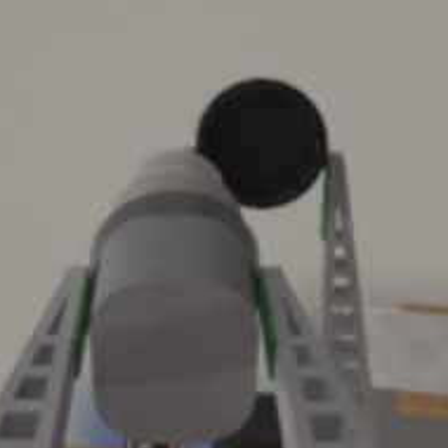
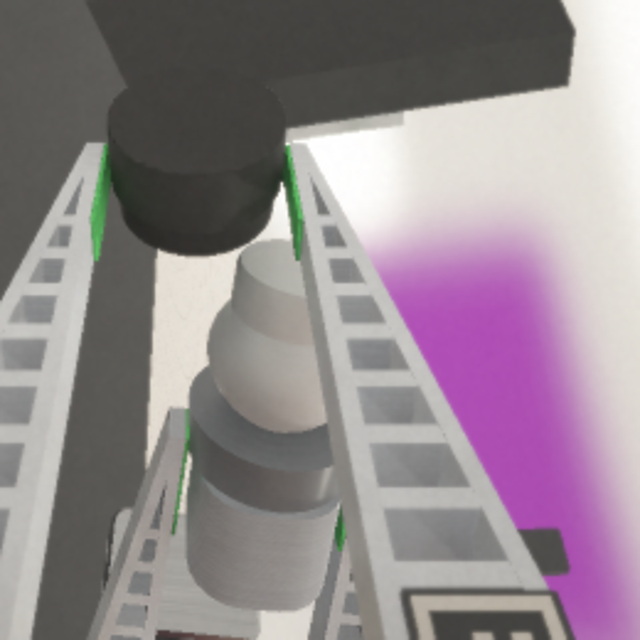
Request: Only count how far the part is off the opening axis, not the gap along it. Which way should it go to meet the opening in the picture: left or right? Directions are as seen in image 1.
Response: Right
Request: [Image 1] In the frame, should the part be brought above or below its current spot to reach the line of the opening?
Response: Above
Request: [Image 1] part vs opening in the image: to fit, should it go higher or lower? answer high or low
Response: high
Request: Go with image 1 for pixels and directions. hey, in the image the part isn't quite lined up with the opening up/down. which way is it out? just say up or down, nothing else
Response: down
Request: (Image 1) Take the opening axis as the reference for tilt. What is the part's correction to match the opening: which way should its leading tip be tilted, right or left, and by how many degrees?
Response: Right, 7 degrees
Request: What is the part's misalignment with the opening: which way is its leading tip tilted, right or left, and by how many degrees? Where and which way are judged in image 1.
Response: Left, 7 degrees
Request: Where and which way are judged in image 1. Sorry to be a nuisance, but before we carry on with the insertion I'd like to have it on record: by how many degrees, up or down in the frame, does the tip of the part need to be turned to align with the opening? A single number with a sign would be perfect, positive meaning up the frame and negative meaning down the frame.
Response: -20°
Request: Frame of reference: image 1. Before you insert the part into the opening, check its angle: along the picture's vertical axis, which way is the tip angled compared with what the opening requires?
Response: Up
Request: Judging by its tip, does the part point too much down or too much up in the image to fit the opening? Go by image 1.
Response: up
